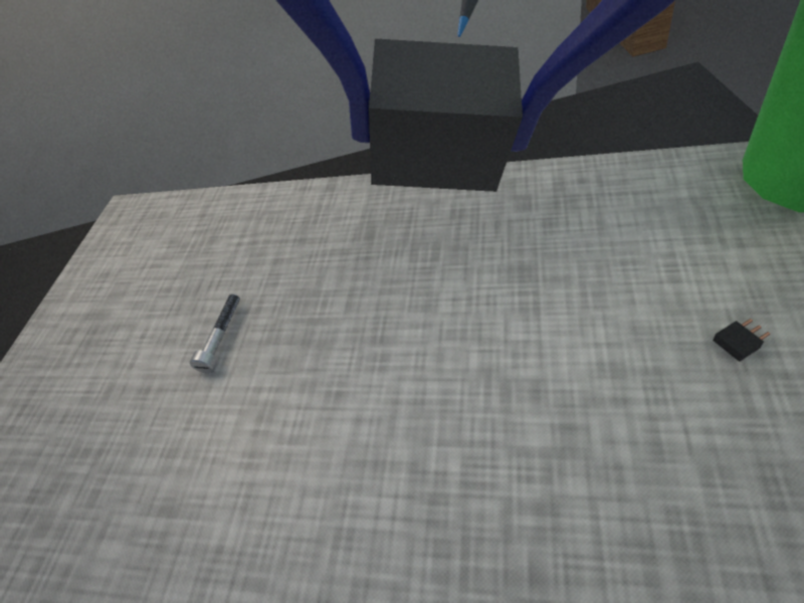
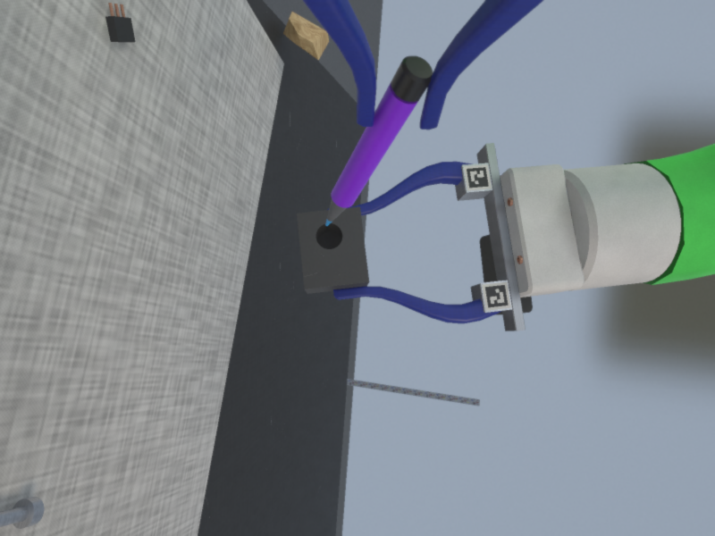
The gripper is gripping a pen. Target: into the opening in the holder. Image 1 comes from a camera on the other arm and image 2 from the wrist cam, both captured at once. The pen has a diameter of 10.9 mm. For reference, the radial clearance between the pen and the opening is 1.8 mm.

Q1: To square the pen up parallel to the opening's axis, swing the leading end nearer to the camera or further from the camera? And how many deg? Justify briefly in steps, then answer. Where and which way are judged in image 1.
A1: Leading end at (459, 36)
10 mm back along its center line: (467, 9)
If it were straight, that would be at (458, 15)
The difference has a component of 7.5 px nearer to the camera
At about 2.57 px/mm, that's 7.5 / 2.57 = 2.9 mm
Its back end leans asin(2.9 / 10) = 17° that way, so its leading end points further from the camera
So: nearer, 17°

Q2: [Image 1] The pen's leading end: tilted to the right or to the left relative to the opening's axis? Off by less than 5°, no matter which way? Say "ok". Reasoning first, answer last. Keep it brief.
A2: Leading end at (459, 36)
10 mm back along its center line: (467, 9)
If it were straight, that would be at (458, 15)
The difference has a component of 8.1 px to the right
At about 2.9 px/mm, that's 8.1 / 2.9 = 2.8 mm
Its back end leans asin(2.8 / 10) = 16° that way, so its leading end points to the left
So: left
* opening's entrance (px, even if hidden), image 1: (459, 92)
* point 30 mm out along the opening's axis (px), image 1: (459, 26)
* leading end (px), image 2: (326, 225)
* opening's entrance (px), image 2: (329, 236)
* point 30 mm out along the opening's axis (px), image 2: (328, 222)
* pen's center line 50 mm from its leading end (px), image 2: (361, 164)
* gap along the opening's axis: 26.0 mm
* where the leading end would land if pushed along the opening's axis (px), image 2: (327, 236)
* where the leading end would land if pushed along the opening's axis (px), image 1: (459, 94)
